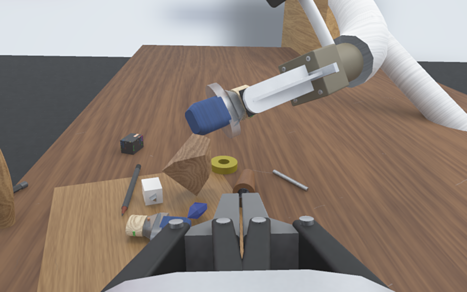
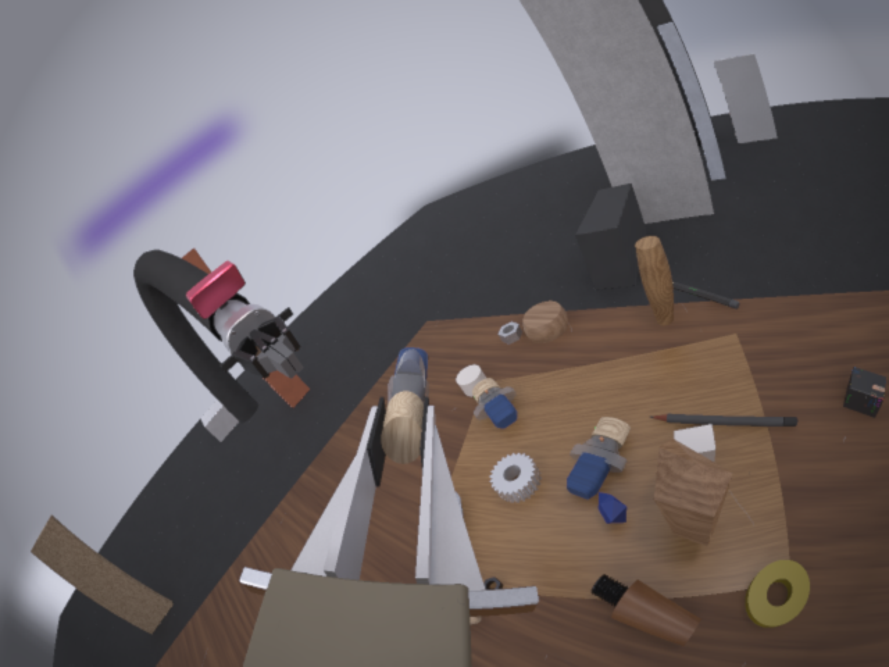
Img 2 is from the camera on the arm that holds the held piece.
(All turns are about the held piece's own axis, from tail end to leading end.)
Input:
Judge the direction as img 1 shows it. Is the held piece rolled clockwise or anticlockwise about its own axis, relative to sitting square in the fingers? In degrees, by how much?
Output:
8.1° anticlockwise

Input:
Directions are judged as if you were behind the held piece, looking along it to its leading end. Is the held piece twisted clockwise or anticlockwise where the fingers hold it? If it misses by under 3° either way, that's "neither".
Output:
clockwise

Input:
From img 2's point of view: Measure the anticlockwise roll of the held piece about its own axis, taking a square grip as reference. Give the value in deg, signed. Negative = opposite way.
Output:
-8.1
